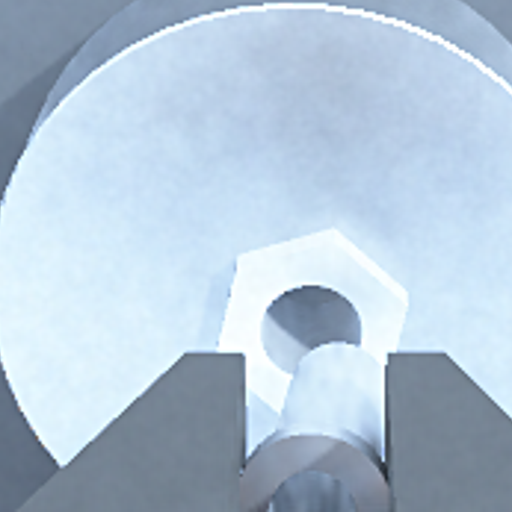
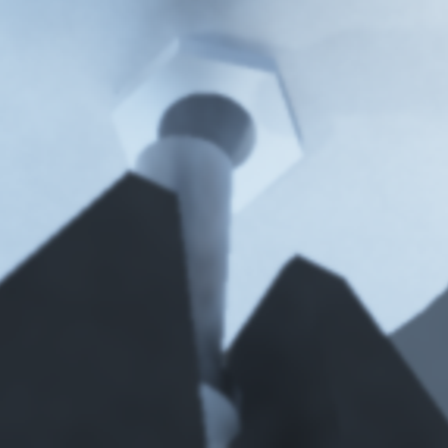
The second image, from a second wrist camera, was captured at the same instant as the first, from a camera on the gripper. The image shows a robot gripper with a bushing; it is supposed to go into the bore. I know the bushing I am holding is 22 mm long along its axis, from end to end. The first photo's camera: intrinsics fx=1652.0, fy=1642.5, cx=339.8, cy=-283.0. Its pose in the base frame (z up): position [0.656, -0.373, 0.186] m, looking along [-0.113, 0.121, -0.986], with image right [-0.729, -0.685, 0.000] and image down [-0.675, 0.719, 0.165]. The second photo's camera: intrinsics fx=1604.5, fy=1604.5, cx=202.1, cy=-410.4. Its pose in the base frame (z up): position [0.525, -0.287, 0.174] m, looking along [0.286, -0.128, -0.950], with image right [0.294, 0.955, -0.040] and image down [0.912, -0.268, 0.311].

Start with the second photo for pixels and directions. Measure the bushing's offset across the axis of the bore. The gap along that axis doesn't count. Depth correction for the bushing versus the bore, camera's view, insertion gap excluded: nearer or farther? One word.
farther
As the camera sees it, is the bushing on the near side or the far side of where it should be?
the near side
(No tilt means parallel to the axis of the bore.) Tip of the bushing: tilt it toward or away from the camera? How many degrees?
Away, 12°
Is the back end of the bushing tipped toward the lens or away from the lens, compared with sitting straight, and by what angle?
Away from the lens, 12°
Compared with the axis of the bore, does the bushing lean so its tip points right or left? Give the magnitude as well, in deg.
Right, 1 degree
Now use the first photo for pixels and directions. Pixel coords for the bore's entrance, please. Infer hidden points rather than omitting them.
(311, 332)
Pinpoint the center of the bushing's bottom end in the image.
(339, 393)
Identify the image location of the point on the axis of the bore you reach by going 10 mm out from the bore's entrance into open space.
(308, 400)
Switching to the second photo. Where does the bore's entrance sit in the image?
(206, 134)
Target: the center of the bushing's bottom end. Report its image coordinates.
(183, 170)
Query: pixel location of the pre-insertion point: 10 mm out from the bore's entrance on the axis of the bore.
(202, 213)
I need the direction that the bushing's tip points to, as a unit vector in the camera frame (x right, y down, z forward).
[0.06, -0.50, 0.86]
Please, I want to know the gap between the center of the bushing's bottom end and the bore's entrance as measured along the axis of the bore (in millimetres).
7.5 mm
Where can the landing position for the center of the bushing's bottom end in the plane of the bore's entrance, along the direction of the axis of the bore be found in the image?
(188, 113)
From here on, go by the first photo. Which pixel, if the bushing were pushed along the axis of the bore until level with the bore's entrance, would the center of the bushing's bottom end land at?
(339, 343)
